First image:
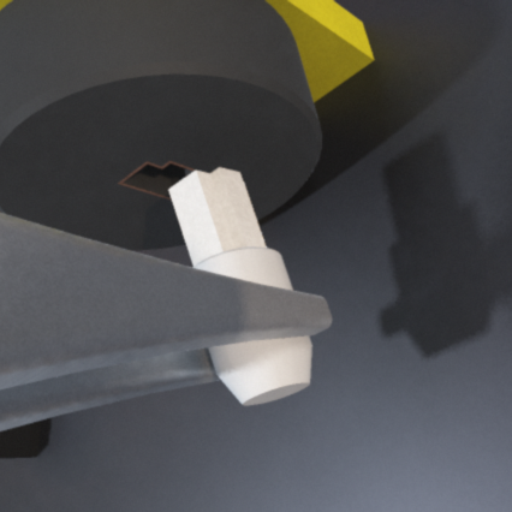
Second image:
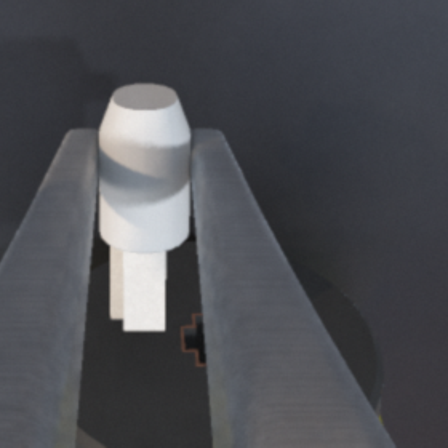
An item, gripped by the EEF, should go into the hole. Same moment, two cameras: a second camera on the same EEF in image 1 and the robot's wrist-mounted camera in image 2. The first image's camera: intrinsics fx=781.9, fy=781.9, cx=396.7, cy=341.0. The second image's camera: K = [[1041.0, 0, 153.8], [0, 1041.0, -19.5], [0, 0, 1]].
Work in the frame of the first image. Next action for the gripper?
Swing the item's tail end 5 degrees to the left and 6 degrees nearer to the camera, pivoting on its leading end. Shift the item 7.5 mm to the left and 10.5 mm further from the camera. Then push it straight in.
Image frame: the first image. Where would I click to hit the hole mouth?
[161, 182]
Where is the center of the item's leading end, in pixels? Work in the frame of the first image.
[206, 184]
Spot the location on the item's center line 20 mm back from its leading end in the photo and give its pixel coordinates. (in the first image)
[242, 292]
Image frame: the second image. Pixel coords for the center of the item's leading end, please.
[144, 311]
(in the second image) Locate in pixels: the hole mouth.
[217, 338]
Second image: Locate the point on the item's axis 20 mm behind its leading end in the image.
[144, 201]
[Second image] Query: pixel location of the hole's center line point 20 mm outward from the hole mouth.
[220, 241]
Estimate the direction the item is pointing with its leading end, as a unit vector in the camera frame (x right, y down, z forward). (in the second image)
[0.00, 0.97, 0.25]
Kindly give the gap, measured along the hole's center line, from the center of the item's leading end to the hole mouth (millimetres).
8.1 mm
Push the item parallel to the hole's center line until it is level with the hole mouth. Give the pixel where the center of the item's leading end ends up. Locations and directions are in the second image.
[144, 350]
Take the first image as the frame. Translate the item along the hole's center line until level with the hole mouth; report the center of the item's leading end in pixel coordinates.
[197, 143]
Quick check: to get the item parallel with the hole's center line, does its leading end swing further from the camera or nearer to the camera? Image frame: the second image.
further
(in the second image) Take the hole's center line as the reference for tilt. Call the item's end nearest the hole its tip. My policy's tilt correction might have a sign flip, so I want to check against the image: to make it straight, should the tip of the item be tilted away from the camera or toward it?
The tip should be tilted away from the camera.
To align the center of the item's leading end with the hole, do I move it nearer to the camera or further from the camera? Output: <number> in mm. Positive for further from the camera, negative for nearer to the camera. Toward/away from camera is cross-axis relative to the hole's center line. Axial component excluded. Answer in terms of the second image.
3.4
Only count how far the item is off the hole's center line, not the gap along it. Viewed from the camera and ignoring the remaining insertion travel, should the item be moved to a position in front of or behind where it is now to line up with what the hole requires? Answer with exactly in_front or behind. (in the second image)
behind
